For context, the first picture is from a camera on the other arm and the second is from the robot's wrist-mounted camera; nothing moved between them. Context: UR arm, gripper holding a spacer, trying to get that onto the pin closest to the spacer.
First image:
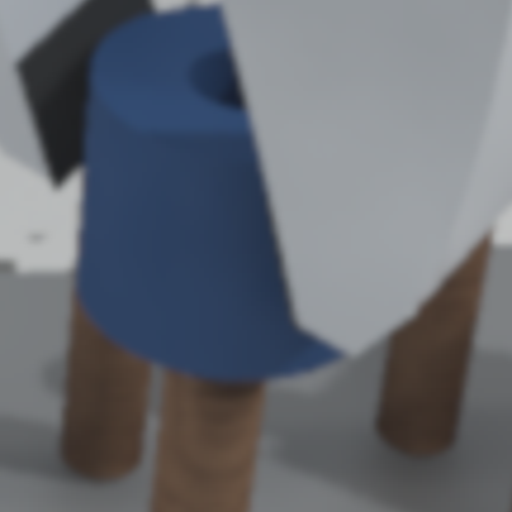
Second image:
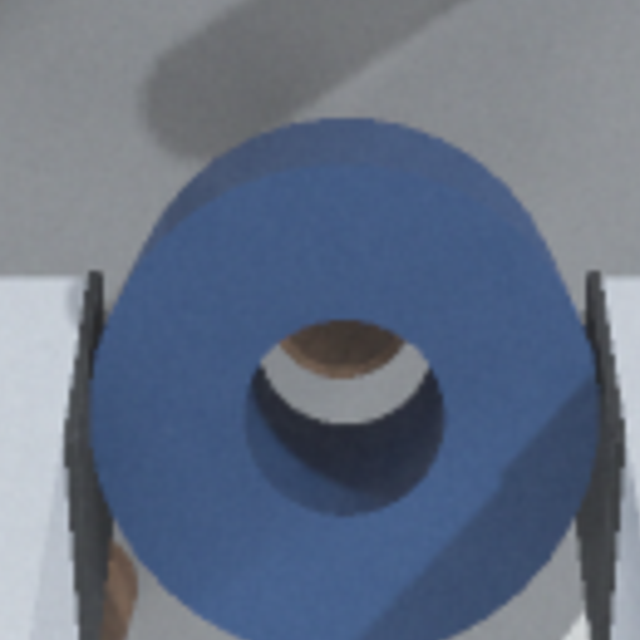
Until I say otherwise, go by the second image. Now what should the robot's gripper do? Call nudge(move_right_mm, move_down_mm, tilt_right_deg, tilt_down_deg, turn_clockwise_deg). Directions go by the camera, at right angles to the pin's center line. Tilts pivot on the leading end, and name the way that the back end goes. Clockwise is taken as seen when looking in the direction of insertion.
nudge(-0.2, -0.3, 0, 0, 0)
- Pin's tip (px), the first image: (217, 359)
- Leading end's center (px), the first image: (225, 291)
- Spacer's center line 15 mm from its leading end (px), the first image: (243, 129)
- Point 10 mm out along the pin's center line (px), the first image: (229, 256)
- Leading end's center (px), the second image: (345, 338)
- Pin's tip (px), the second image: (341, 309)
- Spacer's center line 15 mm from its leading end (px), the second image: (344, 398)
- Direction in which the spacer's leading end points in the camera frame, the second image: [0.00, -0.25, 0.97]
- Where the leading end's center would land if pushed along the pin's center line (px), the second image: (345, 315)
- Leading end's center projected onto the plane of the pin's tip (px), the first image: (216, 361)
